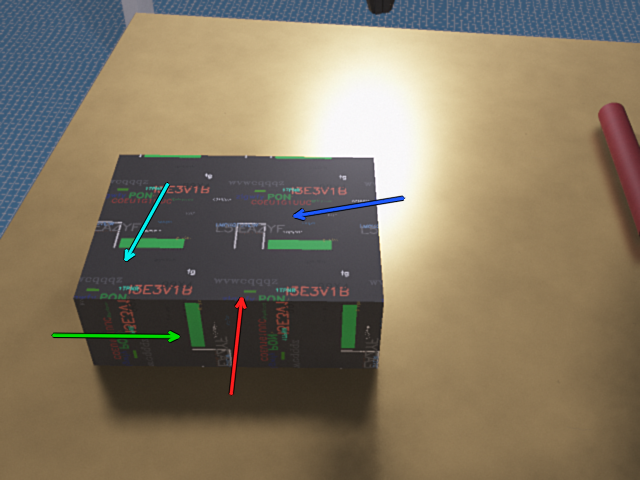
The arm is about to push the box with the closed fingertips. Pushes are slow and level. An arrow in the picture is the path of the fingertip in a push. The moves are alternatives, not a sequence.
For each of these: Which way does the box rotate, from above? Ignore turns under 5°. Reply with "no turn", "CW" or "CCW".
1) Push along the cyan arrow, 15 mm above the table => CCW
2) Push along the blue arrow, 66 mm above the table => no turn
